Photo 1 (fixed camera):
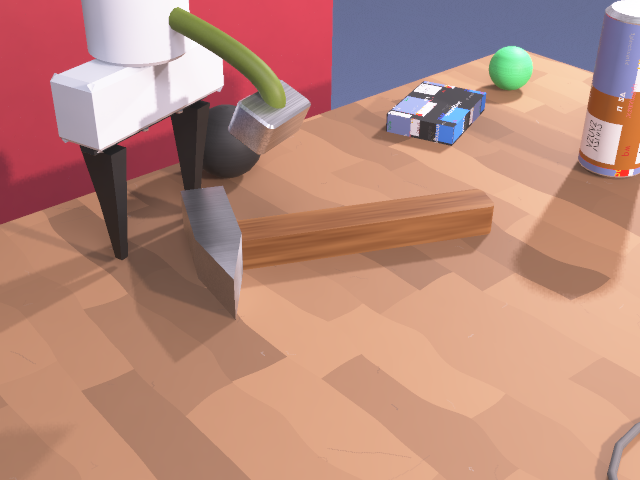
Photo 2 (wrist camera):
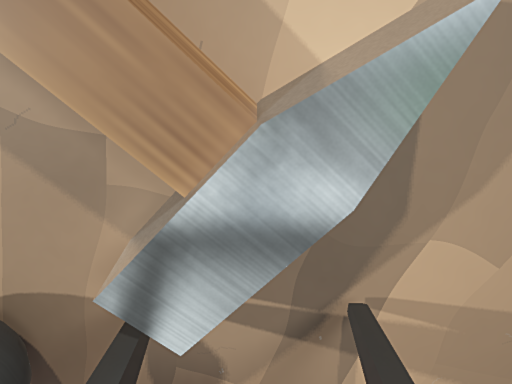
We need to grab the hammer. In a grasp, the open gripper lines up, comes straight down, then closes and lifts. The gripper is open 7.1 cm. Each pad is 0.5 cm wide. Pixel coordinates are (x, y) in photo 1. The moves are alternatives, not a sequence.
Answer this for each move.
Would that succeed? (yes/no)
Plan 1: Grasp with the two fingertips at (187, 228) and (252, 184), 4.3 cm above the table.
no
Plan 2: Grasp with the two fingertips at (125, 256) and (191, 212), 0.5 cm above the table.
no
